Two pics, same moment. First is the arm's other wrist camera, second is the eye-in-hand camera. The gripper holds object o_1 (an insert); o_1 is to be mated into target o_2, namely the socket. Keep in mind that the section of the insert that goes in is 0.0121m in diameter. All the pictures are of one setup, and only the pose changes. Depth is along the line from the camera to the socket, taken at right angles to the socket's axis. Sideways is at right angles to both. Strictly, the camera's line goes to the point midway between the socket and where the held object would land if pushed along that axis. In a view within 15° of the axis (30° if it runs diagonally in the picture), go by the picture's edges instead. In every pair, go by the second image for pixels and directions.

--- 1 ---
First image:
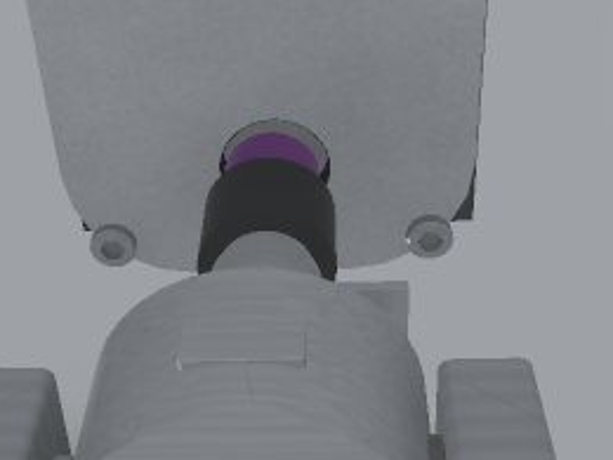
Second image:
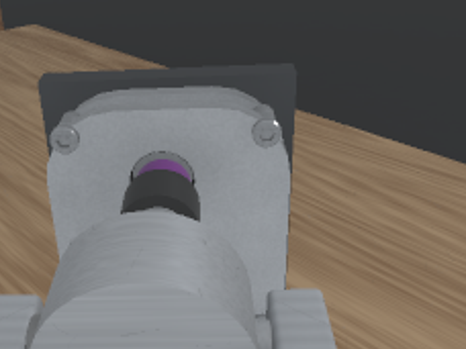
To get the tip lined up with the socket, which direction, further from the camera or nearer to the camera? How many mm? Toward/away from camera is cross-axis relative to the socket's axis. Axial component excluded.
0.0 mm
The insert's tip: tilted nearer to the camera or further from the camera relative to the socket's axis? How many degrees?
0°
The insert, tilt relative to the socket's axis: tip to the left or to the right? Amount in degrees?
0°
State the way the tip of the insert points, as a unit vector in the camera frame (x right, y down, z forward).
[0.03, -0.52, 0.85]

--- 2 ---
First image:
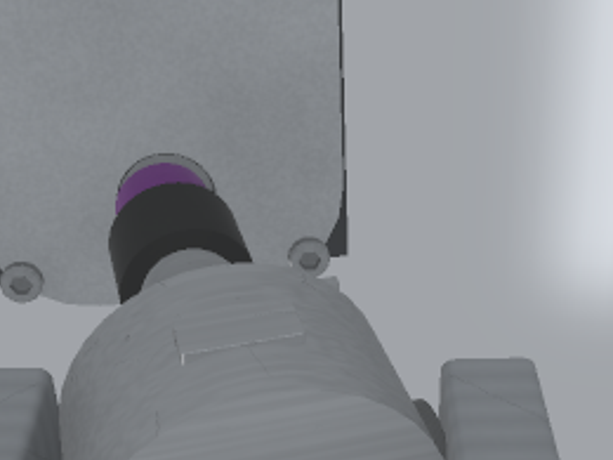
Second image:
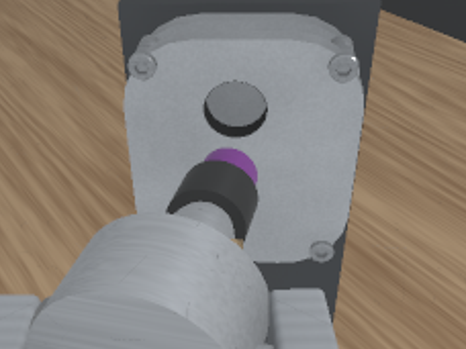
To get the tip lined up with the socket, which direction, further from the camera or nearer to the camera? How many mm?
6.1 mm nearer
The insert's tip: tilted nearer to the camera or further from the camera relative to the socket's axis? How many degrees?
4° further
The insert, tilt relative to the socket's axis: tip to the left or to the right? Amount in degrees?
9° right
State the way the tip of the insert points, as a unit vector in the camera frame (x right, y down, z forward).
[0.29, -0.56, 0.77]

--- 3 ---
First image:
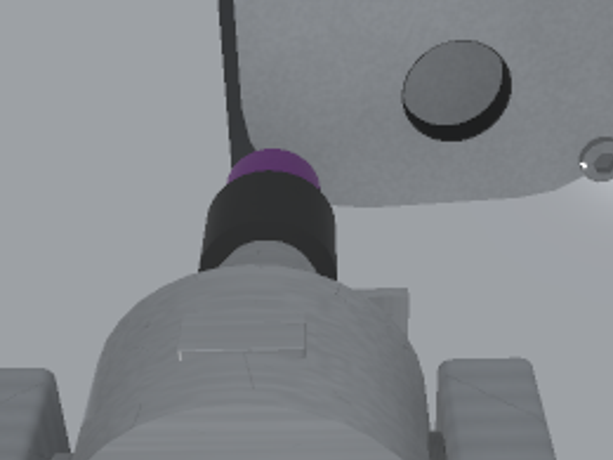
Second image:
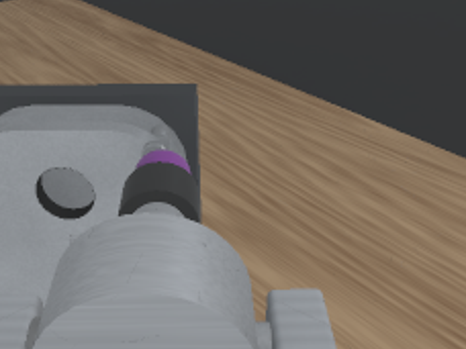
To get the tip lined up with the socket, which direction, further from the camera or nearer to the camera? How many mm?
17.9 mm further
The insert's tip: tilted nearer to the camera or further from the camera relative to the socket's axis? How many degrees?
2° further
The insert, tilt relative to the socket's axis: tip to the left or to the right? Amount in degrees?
4° left
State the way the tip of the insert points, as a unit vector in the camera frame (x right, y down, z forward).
[0.03, -0.56, 0.83]

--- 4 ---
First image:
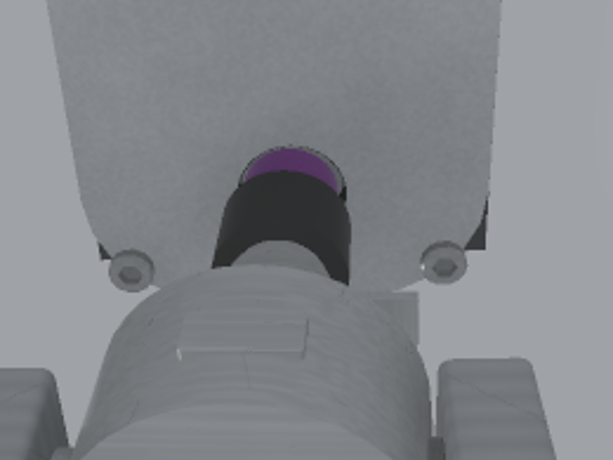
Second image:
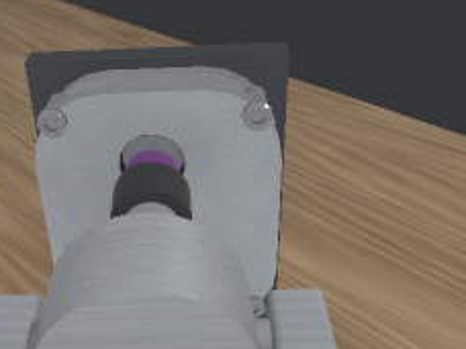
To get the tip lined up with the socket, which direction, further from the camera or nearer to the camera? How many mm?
1.6 mm nearer
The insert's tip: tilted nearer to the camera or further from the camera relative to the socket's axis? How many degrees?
0°
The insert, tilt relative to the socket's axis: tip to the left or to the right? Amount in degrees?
2° left
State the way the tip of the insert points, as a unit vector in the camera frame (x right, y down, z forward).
[-0.01, -0.56, 0.83]
